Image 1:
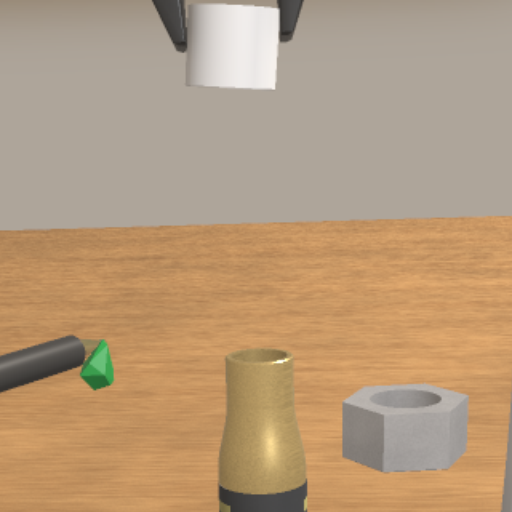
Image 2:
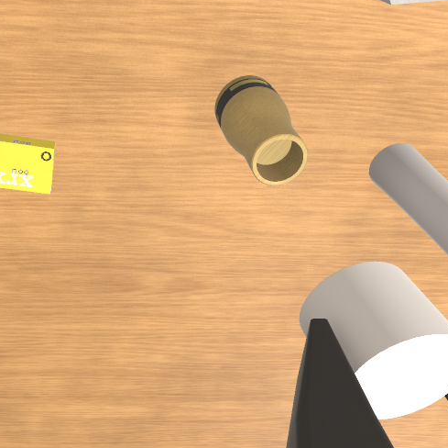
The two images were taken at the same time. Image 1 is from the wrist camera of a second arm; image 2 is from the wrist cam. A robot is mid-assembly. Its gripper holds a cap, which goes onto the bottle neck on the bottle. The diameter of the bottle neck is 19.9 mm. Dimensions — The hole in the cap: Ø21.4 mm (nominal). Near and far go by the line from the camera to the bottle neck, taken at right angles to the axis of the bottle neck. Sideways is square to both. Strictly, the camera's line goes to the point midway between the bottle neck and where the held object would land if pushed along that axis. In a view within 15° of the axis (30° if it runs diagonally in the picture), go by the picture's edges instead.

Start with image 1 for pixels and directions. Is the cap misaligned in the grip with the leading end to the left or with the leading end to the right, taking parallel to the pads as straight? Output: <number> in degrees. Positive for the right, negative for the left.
-8
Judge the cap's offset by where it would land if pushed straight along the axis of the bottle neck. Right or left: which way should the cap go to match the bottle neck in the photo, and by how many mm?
Right, 6 mm
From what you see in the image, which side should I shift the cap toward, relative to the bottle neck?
The right
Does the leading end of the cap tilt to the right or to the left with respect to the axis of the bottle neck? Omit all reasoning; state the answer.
Left
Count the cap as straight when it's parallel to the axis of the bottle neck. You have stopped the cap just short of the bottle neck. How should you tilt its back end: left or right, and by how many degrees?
Left, 5°
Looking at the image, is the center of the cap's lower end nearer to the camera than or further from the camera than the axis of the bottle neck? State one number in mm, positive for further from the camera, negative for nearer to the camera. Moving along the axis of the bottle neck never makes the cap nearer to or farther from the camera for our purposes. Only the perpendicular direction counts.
3
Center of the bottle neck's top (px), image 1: (259, 355)
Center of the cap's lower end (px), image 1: (230, 88)
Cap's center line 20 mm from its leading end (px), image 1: (234, 8)
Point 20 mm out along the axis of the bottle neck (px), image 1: (257, 286)
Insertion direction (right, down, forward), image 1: [0.04, 0.94, 0.34]
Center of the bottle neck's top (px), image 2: (279, 161)
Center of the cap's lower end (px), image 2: (352, 304)
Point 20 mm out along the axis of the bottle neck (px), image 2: (298, 190)
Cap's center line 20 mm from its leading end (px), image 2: (406, 379)
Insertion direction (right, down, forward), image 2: [-0.05, -0.59, 0.81]
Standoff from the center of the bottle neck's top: 73 mm
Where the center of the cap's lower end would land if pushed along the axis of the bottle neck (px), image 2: (264, 154)
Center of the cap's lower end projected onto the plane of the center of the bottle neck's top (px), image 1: (238, 353)
